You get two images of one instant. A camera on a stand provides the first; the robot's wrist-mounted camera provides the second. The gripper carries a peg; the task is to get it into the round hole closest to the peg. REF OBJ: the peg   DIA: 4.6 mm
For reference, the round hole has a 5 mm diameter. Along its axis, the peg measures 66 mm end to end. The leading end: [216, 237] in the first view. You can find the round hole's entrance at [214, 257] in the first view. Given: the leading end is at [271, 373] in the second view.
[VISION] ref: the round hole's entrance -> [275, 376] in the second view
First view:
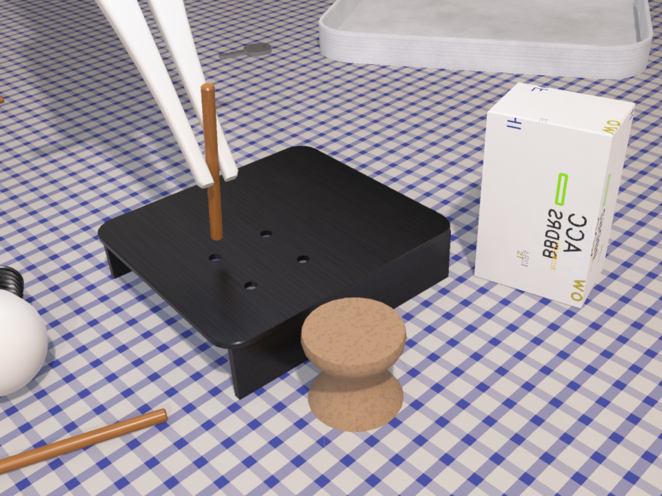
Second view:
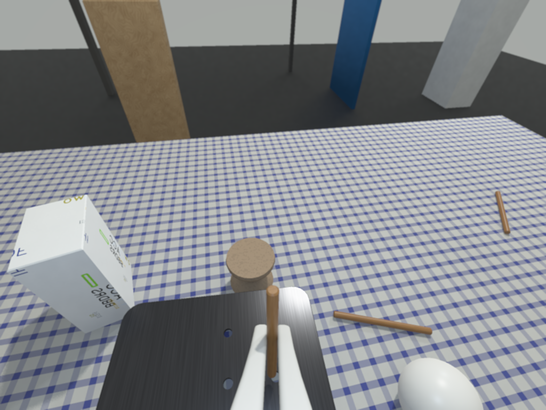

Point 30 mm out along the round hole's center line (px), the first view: [204, 191]
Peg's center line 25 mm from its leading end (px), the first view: [213, 185]
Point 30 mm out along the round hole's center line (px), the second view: [277, 358]
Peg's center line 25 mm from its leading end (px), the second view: [272, 348]
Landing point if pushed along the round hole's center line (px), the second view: [271, 377]
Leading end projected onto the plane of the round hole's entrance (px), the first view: [219, 254]
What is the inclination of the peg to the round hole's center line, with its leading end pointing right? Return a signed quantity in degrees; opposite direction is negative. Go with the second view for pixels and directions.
0.9
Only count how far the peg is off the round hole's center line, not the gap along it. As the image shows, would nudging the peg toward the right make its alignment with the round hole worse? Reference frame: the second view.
No
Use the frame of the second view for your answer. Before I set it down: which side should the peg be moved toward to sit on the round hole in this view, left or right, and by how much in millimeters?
Right, 2 millimeters
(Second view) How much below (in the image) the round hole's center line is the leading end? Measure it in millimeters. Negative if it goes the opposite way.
0
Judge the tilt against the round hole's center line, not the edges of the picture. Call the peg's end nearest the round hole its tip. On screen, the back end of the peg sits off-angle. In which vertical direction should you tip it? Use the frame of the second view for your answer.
Down
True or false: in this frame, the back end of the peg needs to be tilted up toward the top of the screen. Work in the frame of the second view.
False
